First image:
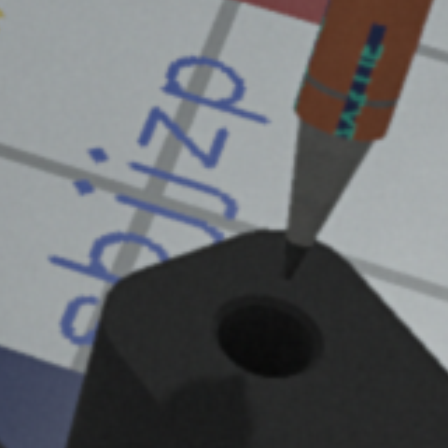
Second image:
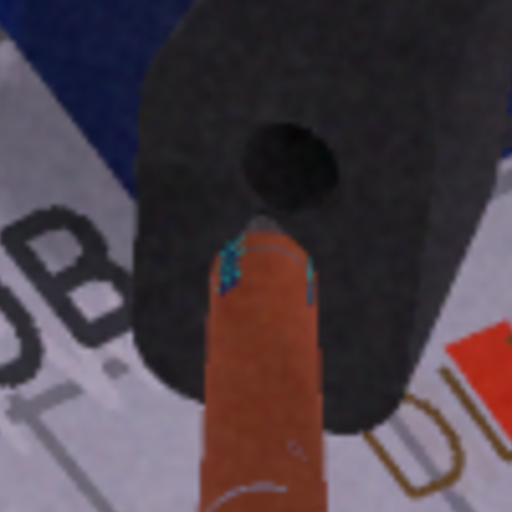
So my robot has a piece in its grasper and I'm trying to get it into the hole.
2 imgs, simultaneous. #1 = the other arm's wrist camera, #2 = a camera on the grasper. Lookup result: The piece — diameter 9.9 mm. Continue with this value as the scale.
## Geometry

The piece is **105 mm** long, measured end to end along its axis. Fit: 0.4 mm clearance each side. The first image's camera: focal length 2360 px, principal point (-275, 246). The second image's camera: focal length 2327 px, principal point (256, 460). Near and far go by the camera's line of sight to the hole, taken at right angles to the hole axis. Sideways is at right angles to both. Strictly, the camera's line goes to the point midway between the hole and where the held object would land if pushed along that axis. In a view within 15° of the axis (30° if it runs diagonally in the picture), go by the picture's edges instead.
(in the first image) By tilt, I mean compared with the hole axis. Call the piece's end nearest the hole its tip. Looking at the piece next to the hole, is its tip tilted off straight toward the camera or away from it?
Its tip is tilted off toward the camera.
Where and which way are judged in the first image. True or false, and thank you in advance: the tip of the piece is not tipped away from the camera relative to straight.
True
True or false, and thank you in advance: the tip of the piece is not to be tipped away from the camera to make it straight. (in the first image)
False
